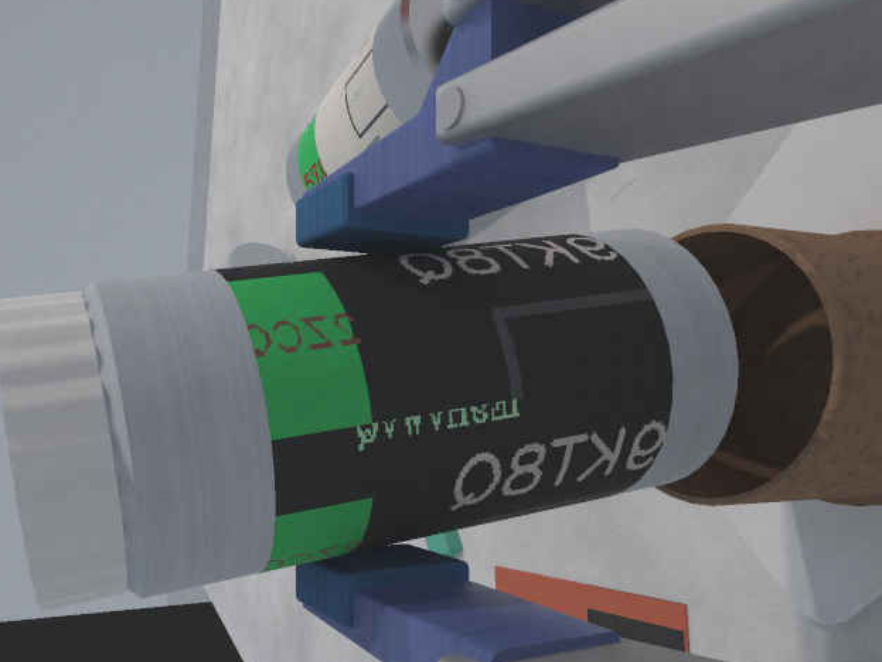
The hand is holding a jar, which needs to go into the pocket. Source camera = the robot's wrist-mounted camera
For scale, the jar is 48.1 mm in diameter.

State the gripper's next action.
Swing the jar's rear end 8.6° up in the image and 3.5° closer to the camera, pivoting on its leading end. Move the jar 1 mm down in the image and 4 mm closer to the camera. Then slide it straight in.

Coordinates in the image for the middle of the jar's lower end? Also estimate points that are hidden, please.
(636, 357)

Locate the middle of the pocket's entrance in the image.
(697, 365)

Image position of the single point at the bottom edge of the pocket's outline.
(690, 496)

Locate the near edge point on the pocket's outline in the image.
(832, 369)

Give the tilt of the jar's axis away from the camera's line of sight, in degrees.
48.5

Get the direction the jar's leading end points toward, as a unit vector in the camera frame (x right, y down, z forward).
[0.95, -0.15, 0.28]

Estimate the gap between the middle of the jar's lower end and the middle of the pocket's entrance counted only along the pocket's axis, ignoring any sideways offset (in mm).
10

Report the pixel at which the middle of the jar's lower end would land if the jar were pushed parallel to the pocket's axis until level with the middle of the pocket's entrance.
(678, 358)

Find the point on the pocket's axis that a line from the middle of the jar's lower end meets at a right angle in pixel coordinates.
(655, 364)

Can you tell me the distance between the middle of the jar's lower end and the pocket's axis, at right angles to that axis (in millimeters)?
5
